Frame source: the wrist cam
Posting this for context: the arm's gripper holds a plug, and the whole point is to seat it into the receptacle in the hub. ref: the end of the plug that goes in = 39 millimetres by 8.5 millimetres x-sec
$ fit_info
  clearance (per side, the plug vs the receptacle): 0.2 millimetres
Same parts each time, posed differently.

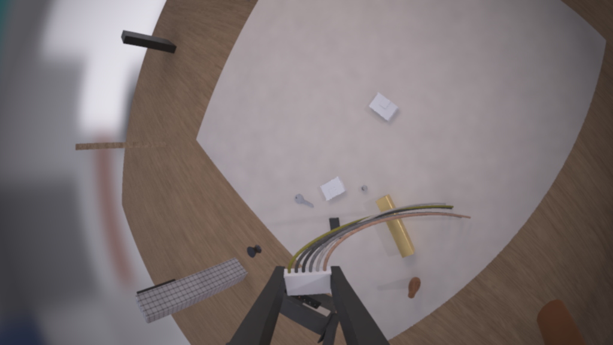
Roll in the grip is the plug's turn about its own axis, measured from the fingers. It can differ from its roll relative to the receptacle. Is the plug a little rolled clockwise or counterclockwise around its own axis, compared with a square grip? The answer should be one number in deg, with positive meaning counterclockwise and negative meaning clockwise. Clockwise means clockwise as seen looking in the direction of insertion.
2

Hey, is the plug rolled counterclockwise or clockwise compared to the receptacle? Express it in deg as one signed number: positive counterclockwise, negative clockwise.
36

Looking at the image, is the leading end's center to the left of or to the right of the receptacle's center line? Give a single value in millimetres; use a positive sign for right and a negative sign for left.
7

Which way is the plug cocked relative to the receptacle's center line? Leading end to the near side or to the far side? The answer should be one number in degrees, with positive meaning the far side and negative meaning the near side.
-1
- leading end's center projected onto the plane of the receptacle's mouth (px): (309, 298)

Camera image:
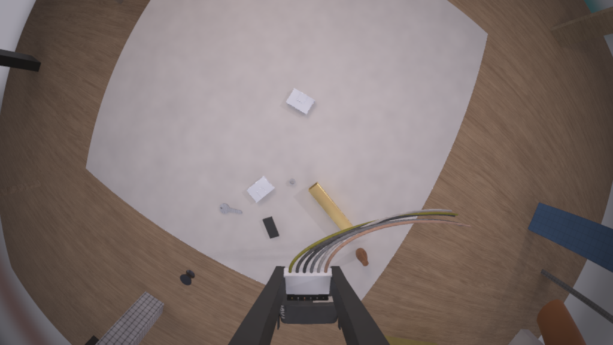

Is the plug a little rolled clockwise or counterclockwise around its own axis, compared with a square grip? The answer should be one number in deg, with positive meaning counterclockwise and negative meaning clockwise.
0

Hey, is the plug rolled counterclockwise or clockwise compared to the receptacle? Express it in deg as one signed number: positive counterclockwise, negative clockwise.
0

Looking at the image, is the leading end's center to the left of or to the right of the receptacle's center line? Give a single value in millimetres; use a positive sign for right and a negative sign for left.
0

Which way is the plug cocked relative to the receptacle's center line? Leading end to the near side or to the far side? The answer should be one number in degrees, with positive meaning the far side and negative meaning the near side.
0
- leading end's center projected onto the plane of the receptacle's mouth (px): (307, 297)

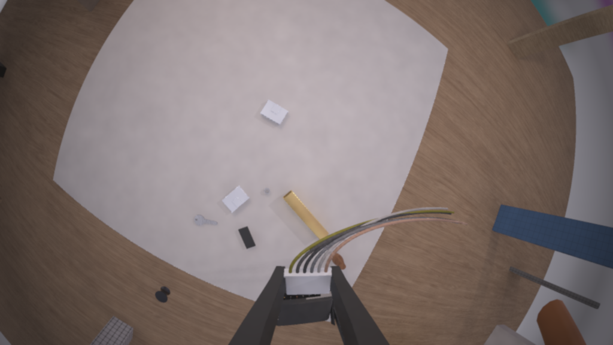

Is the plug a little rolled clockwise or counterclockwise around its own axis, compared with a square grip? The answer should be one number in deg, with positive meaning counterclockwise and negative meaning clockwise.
2

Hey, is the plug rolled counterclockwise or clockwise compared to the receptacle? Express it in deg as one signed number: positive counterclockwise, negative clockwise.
-8

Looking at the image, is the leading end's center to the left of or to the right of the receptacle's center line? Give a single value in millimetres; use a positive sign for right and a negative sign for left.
7

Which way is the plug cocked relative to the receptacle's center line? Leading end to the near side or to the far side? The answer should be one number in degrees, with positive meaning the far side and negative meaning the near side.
5
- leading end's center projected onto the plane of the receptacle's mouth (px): (307, 297)

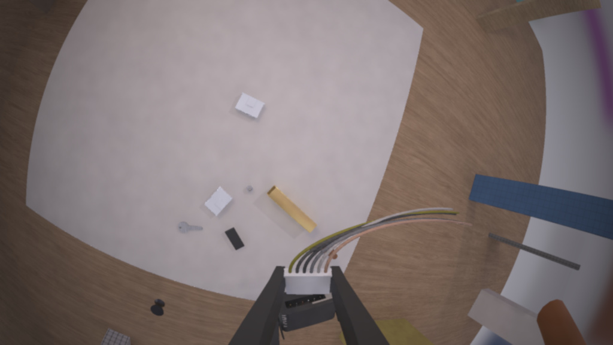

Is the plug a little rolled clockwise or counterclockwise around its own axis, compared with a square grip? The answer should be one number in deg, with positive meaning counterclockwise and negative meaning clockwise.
0

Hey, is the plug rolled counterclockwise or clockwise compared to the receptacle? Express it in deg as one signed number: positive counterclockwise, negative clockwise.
-19

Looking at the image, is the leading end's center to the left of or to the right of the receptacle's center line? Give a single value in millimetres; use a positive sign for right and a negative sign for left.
2

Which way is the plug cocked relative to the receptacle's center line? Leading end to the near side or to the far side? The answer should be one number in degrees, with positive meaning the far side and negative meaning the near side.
0
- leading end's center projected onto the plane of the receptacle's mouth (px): (307, 299)

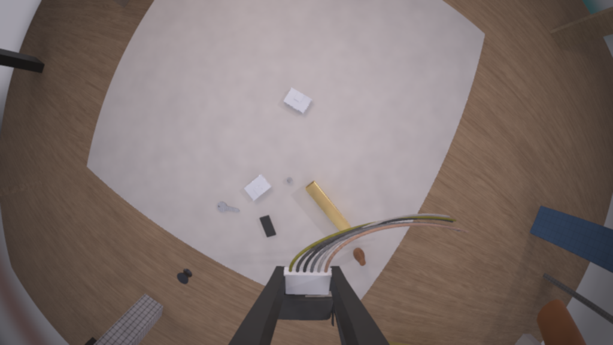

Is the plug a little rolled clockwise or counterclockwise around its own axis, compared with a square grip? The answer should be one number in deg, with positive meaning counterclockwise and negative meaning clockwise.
0

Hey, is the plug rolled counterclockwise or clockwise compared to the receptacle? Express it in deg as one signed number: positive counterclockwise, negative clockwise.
1

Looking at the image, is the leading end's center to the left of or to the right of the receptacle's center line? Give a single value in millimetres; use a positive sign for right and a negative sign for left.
7

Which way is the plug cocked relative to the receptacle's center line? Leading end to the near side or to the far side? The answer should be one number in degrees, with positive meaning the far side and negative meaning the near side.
-1
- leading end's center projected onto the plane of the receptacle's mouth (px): (307, 293)

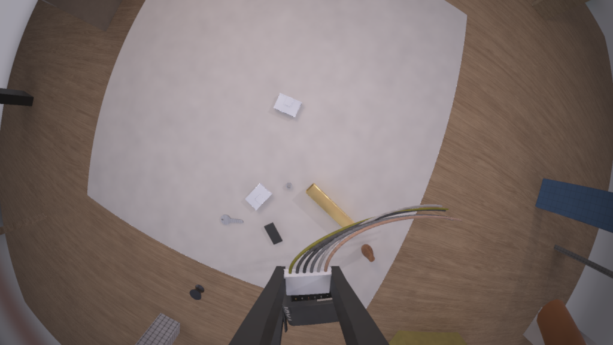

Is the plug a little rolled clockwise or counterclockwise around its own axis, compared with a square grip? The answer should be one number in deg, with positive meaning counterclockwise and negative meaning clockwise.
4

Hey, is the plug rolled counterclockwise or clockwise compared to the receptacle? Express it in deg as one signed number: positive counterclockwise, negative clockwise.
2

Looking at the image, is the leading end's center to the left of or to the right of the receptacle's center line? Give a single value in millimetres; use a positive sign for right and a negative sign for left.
-3

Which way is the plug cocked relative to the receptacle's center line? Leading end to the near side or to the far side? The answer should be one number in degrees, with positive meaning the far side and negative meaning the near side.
2
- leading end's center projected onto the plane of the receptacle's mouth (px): (308, 295)

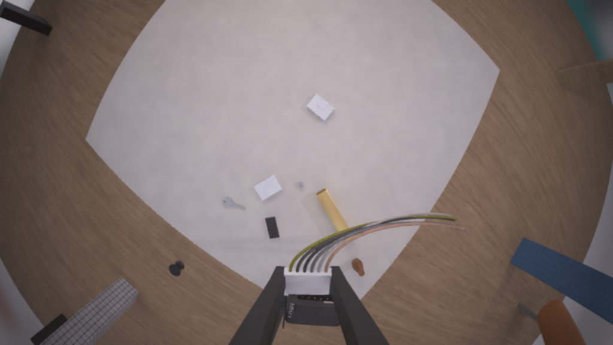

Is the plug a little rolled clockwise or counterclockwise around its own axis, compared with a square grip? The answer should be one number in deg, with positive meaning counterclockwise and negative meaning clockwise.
-1

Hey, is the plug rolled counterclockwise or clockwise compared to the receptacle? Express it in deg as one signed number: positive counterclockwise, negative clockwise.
0

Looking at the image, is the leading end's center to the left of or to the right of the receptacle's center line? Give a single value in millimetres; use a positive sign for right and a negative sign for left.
-11

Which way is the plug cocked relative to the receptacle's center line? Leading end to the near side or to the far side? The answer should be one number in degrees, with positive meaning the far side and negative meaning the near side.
2
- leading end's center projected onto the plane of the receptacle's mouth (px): (306, 296)

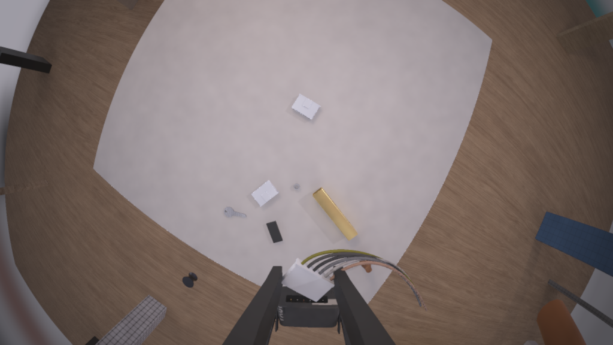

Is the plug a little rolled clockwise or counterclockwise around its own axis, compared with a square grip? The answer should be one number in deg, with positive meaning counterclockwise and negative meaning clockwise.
-5

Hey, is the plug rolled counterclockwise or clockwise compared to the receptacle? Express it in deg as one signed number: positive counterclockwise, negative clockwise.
-4

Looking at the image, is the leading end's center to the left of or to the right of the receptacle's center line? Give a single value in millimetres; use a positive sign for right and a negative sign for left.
-7

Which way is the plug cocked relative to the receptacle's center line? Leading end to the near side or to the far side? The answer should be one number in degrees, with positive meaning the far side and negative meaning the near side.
-4
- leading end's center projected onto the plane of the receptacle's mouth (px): (299, 298)
